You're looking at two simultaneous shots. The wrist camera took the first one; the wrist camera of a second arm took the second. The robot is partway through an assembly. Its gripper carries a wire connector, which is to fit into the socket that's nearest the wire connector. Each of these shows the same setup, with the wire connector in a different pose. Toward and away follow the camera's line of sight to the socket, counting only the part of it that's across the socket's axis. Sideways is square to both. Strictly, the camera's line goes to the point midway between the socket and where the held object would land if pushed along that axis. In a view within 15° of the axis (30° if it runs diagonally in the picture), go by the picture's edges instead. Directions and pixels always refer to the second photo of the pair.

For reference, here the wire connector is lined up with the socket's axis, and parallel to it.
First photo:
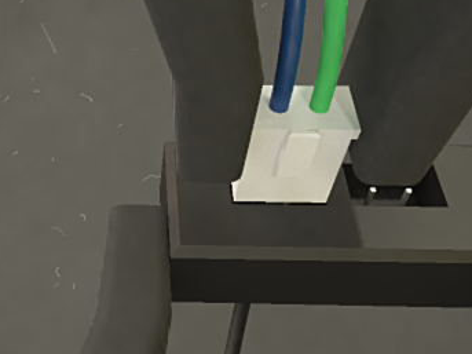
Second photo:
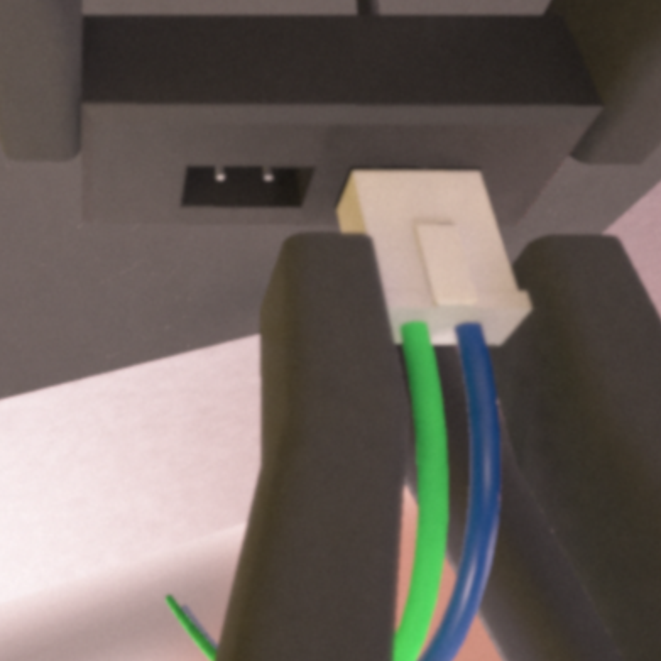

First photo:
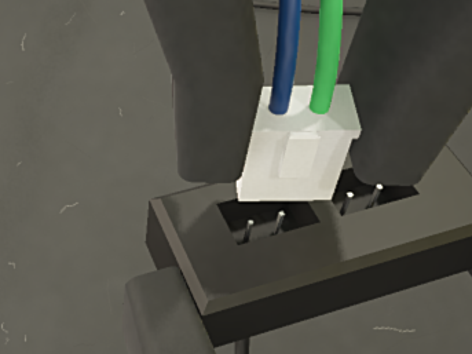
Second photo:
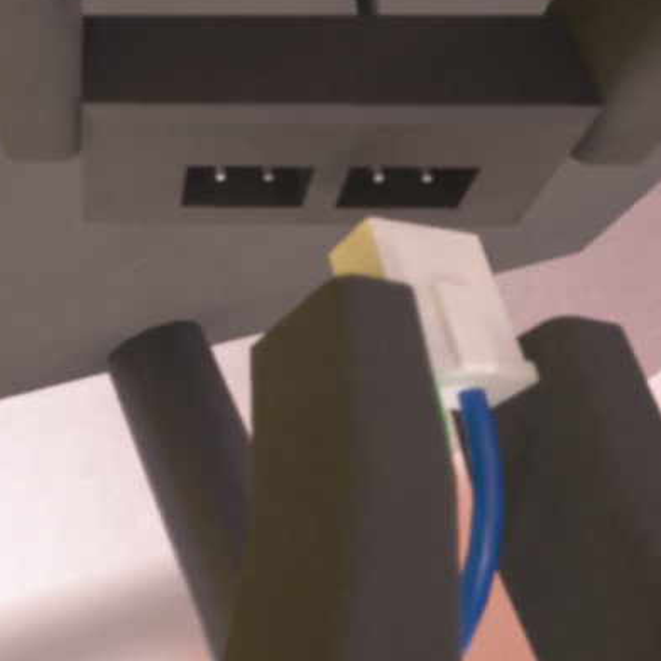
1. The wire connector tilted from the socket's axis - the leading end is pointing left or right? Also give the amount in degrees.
left, 3°
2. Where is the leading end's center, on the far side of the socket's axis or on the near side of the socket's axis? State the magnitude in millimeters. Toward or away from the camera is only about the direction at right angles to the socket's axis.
far side, 0.5 mm
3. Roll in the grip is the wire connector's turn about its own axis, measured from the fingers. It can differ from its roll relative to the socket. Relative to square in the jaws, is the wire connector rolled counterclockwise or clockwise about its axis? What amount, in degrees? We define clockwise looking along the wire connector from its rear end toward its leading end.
0°
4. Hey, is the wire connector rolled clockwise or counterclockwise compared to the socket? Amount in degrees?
clockwise, 19°
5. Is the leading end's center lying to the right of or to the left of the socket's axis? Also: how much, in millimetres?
left, 1.9 mm

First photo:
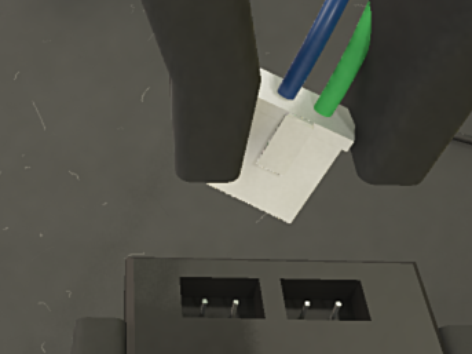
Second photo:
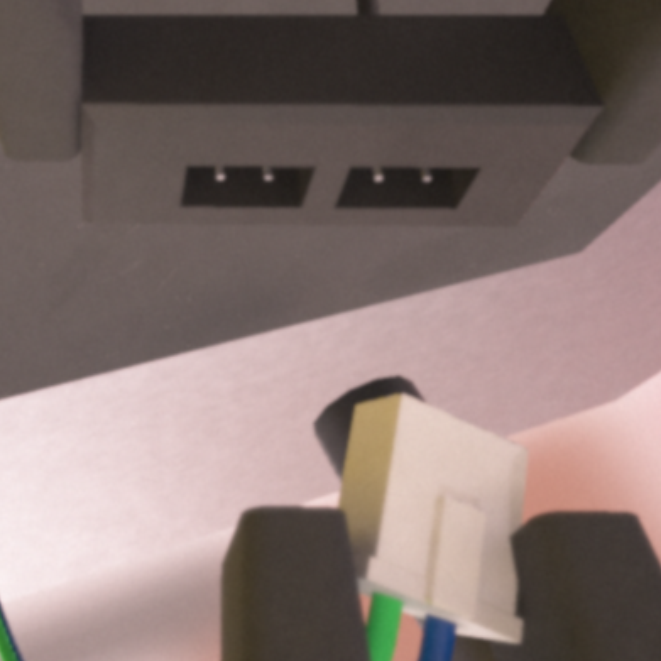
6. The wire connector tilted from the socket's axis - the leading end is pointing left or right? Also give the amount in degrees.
right, 19°
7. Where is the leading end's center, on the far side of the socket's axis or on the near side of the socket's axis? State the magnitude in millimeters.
far side, 1.8 mm
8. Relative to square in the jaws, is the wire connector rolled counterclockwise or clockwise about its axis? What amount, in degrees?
clockwise, 18°
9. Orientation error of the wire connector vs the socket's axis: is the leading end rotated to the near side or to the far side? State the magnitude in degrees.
0°
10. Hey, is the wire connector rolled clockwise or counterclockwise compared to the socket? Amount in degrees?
clockwise, 19°
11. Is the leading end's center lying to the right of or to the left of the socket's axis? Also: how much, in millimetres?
left, 2.5 mm
